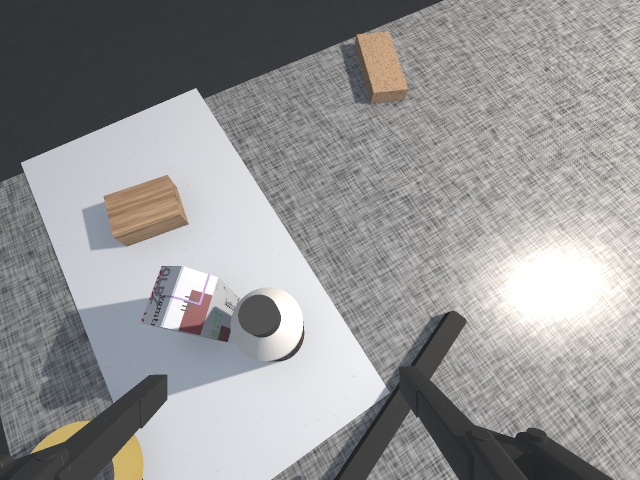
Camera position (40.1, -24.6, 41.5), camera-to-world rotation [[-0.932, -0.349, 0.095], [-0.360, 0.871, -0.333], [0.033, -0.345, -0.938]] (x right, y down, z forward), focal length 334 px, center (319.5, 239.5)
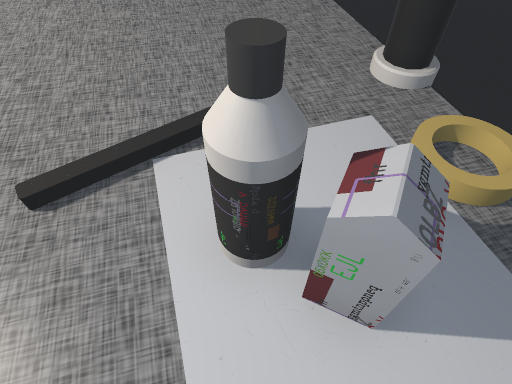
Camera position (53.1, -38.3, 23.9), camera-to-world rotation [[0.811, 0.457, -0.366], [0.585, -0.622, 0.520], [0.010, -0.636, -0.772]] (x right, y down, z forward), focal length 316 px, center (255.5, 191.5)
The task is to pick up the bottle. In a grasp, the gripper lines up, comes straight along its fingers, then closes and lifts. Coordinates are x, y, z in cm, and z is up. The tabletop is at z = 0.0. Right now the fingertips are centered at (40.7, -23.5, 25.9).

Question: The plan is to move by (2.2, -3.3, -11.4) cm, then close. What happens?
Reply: It's held firmly, and lifts cleanly.

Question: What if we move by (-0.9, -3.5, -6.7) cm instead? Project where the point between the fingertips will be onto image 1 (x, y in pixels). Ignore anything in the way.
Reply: (326, 328)

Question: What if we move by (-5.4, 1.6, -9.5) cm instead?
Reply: (359, 430)

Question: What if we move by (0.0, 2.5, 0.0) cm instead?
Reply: (260, 445)
